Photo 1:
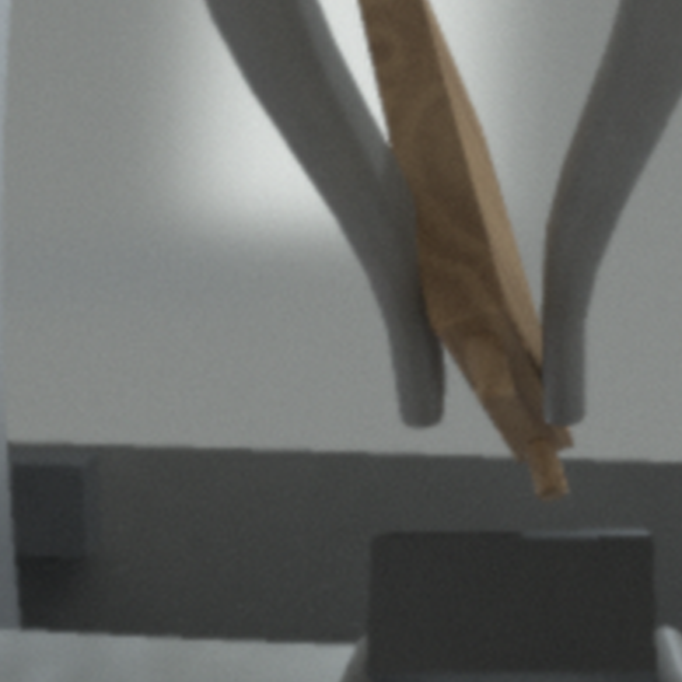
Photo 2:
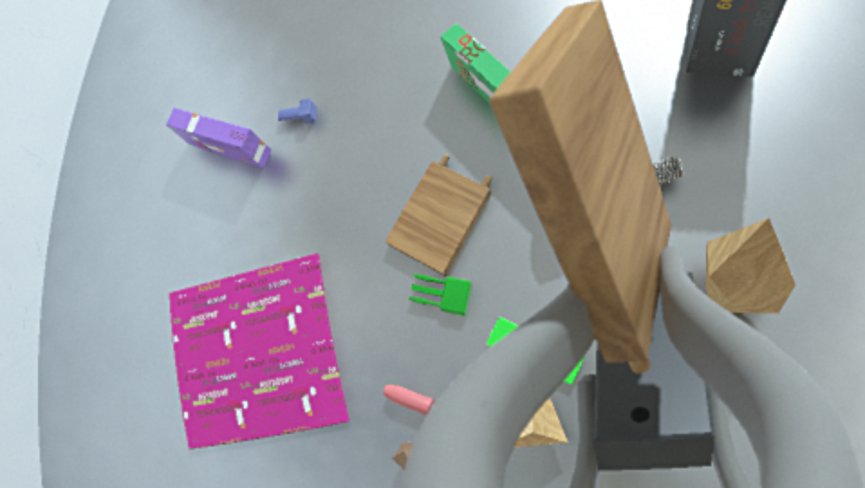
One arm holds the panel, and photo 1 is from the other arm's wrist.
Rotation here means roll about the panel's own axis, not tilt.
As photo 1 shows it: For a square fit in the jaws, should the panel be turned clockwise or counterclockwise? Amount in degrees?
clockwise, 10°

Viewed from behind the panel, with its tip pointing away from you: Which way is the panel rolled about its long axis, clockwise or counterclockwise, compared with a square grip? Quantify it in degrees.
clockwise, 10°

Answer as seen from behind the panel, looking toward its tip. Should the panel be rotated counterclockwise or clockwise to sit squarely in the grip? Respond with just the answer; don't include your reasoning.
counterclockwise
